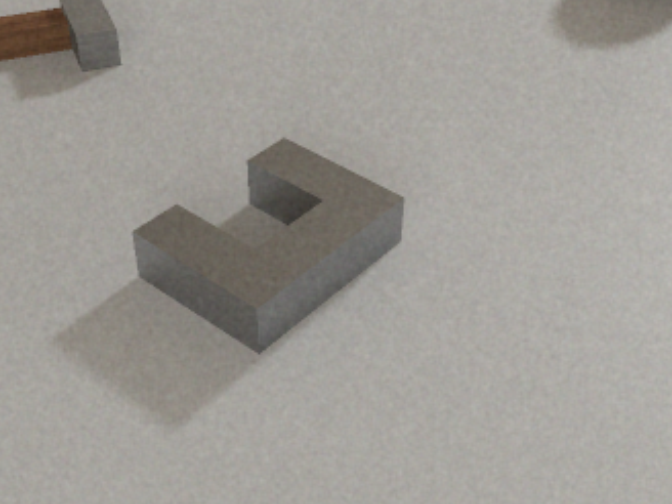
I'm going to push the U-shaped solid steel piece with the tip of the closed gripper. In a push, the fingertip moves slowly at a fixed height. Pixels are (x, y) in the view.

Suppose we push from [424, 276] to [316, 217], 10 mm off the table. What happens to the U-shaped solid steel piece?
It slides, and turns counterclockwise by about 25° (seen from above).
